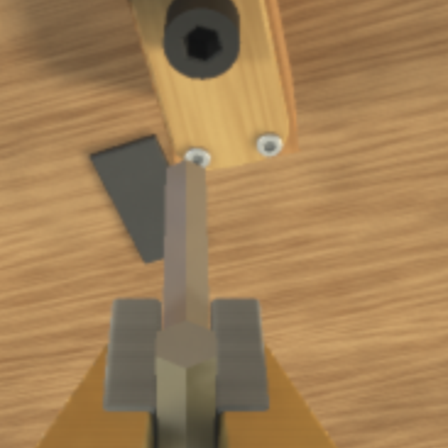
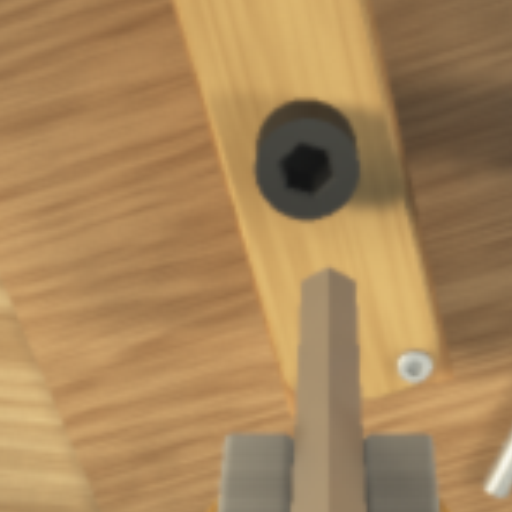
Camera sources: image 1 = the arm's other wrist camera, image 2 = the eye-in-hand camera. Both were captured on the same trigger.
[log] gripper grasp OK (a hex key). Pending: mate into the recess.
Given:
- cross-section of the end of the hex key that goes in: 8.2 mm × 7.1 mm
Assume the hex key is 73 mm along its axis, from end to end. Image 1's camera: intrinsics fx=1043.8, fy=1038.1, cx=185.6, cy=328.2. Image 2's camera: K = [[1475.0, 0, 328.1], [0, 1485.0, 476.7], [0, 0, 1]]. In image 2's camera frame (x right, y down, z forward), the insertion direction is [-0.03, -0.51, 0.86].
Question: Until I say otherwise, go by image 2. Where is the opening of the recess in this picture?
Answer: (307, 170)
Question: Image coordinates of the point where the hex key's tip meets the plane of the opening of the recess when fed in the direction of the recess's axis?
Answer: (319, 167)
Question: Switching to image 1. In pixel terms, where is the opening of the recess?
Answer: (201, 45)
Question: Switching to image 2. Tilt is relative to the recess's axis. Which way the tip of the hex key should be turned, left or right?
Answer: It should be turned to the left.
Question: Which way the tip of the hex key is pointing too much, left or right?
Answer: It points too much to the right.
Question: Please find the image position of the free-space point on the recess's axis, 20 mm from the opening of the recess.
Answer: (309, 215)
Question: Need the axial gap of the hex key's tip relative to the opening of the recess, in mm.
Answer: 50.3 mm
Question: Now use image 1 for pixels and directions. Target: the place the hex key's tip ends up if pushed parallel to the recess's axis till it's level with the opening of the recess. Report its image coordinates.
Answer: (192, 46)
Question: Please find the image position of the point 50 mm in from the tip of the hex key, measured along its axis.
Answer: (186, 373)
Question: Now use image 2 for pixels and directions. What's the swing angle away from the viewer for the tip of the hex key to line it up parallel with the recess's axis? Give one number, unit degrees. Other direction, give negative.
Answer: -1
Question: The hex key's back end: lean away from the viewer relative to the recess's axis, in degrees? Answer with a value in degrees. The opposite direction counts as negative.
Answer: -1
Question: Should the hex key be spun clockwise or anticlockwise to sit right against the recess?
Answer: anticlockwise
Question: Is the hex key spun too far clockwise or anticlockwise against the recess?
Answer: clockwise
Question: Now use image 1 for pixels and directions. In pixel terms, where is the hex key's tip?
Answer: (186, 176)
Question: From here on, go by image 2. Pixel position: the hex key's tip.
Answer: (328, 294)
